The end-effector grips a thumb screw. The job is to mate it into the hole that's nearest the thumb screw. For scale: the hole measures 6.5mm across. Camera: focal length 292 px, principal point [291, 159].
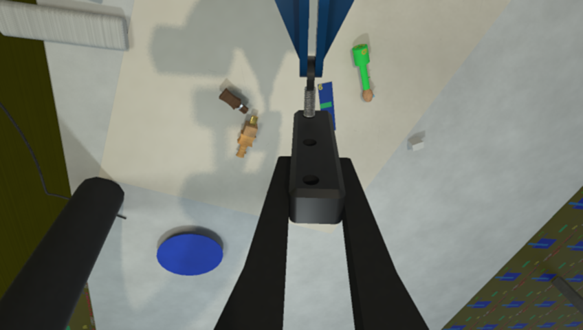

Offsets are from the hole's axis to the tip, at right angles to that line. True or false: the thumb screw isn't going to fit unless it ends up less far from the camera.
False

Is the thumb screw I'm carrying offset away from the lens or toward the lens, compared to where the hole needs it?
It's offset toward the lens.

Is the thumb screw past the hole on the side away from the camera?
No
